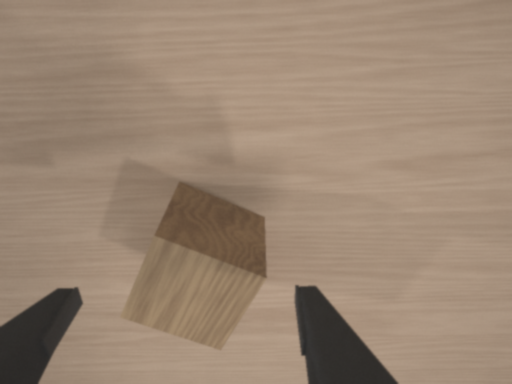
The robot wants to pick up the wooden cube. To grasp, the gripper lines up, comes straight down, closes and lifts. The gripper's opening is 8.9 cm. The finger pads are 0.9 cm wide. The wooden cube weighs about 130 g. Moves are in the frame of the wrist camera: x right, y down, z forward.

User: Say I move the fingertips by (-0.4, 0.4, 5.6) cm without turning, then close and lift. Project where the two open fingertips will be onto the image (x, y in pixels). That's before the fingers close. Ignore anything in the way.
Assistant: (121, 273) and (276, 272)

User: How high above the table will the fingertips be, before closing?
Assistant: 4.0 cm

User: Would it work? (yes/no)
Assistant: yes

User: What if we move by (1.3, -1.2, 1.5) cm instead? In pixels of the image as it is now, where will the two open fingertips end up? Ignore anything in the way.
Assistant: (124, 260) and (318, 258)

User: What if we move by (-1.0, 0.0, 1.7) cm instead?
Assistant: (77, 284) and (268, 282)

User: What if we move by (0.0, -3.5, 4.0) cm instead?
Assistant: (118, 207) and (286, 205)

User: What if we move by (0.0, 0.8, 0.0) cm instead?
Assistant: (81, 313) and (294, 311)

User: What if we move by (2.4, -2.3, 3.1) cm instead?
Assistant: (158, 231) and (334, 229)

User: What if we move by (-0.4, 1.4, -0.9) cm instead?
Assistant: (60, 337) and (288, 335)

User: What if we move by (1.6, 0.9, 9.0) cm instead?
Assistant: (170, 269) and (303, 267)
